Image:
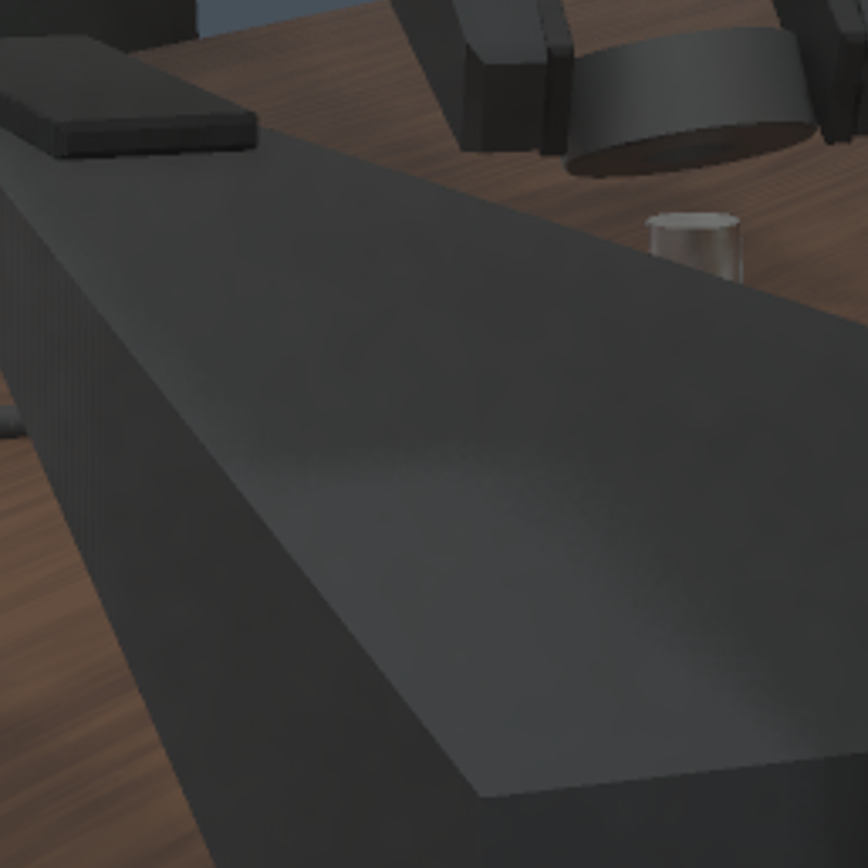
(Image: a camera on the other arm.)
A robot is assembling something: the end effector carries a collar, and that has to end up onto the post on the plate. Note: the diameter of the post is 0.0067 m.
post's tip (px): [693, 220]
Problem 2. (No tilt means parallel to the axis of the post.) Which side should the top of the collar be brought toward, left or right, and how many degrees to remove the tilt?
Right, 9°
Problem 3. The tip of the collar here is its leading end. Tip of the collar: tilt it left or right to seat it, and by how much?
Left by 9°
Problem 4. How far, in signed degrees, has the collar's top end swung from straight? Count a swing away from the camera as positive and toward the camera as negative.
+17°
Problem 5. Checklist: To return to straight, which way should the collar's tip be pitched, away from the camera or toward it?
The tip should be pitched 17° away from the camera.
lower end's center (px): [689, 153]
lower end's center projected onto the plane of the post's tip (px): [694, 220]
